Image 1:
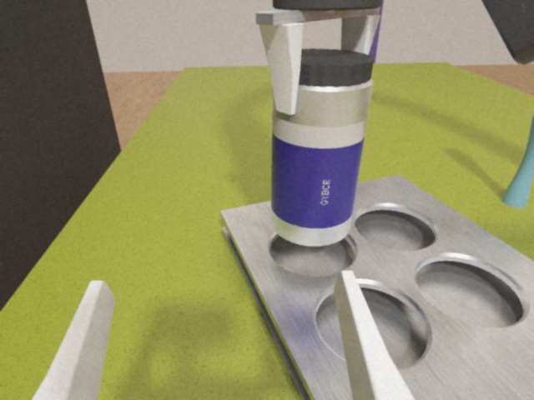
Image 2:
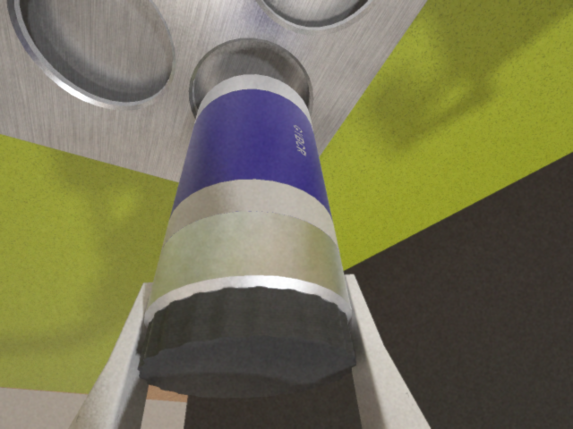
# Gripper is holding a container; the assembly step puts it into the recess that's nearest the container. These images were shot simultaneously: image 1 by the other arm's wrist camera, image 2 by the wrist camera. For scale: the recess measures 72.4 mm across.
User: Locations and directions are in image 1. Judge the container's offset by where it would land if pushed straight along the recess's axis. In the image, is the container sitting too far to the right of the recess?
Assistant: No
